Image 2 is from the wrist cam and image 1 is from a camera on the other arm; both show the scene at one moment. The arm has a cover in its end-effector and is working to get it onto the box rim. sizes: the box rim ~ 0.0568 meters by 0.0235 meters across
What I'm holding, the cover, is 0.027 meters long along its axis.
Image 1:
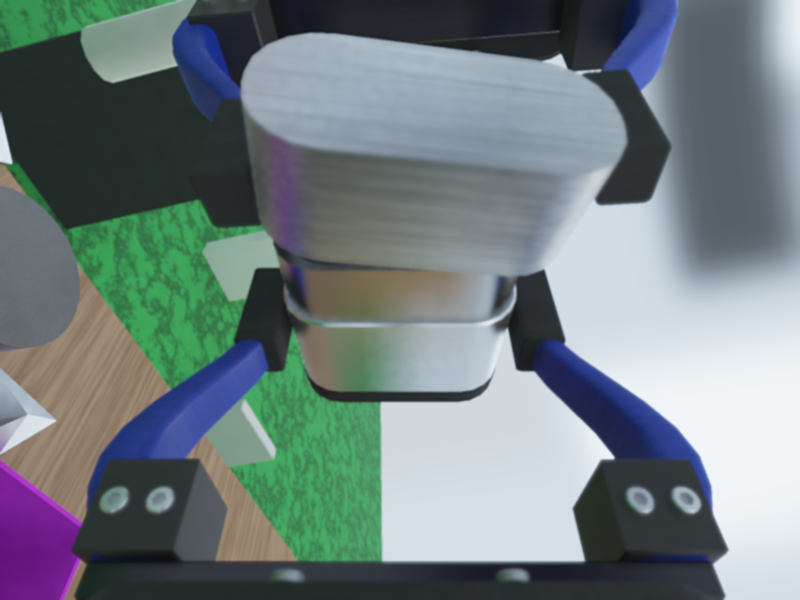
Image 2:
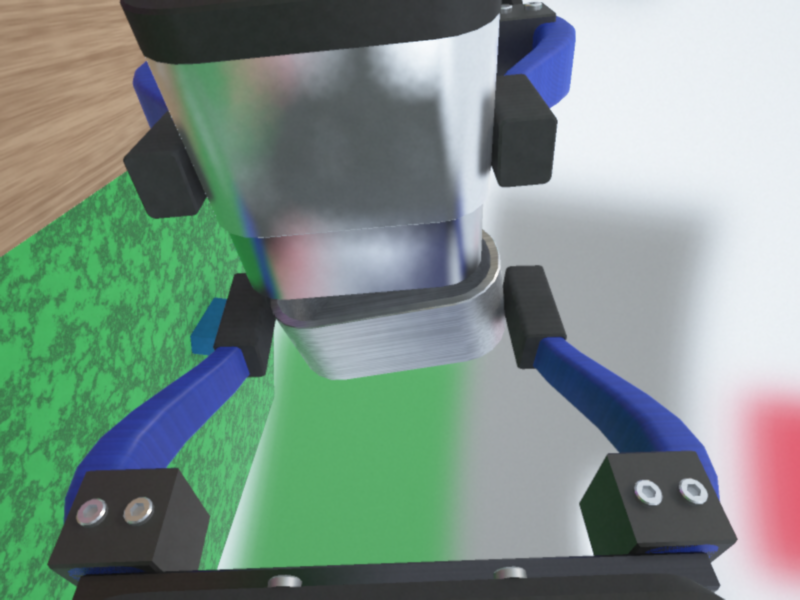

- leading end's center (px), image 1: [414, 212]
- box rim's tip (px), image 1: [399, 230]
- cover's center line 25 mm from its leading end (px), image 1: [438, 110]
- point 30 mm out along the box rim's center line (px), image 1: [399, 111]
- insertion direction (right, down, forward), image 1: [0.00, 0.60, 0.80]
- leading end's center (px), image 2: [380, 272]
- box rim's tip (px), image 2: [364, 258]
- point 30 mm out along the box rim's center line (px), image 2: [378, 334]
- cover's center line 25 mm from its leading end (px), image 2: [400, 325]
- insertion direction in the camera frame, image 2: [-0.08, -0.67, -0.74]
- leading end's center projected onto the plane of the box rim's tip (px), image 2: [376, 245]
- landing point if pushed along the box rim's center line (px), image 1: [413, 243]
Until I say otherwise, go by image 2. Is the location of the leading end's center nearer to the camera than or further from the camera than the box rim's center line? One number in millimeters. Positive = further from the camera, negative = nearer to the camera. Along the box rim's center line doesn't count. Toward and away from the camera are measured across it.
3.8
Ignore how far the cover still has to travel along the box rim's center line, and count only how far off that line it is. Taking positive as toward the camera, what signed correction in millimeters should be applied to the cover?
+3.8 mm
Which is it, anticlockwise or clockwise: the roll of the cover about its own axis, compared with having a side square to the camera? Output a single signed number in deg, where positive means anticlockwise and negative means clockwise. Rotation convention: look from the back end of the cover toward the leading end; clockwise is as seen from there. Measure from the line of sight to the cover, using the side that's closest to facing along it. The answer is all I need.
14.0
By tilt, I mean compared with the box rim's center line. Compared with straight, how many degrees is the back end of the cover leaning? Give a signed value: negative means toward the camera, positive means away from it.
+3.2°
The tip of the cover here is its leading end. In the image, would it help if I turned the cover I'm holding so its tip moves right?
Yes
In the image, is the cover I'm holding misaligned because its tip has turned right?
No
